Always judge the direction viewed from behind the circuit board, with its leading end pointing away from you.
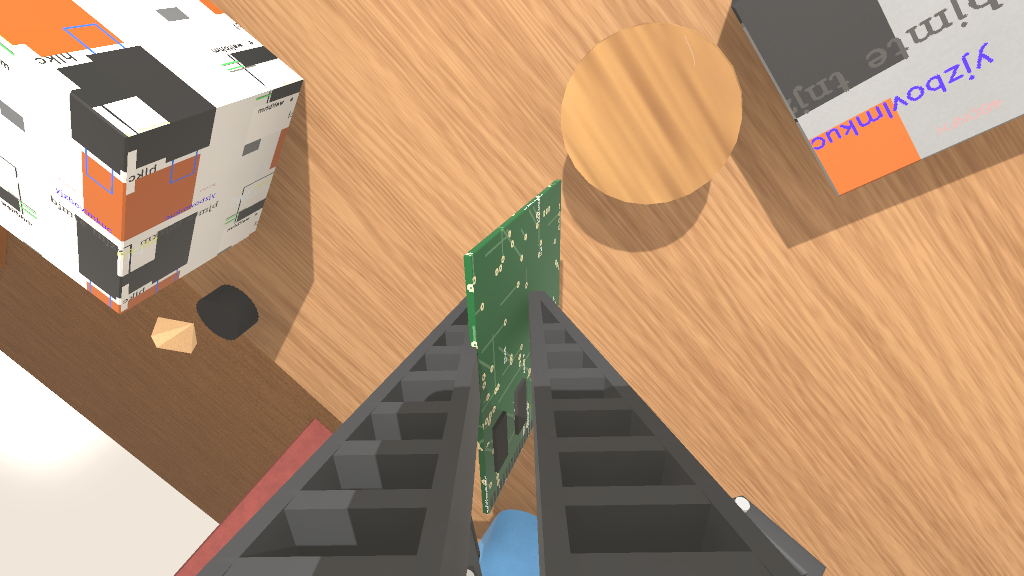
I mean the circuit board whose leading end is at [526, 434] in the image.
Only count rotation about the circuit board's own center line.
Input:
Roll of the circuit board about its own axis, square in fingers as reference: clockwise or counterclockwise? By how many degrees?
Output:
Clockwise, 21 degrees

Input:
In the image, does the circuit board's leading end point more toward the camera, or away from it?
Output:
Away
